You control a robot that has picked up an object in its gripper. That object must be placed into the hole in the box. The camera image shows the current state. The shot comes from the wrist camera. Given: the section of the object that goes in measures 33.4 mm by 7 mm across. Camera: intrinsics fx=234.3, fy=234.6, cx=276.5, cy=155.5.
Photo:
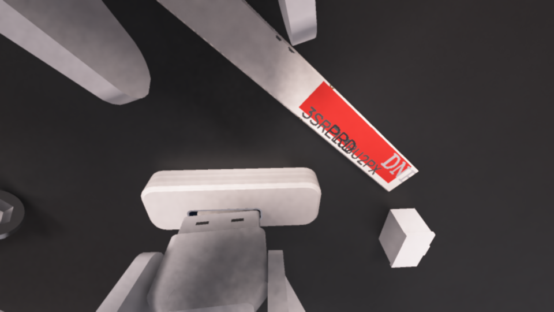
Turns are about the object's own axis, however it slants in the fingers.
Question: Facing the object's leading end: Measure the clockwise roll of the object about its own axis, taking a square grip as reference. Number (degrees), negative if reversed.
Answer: 2
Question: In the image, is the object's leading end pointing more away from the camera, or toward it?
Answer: Away
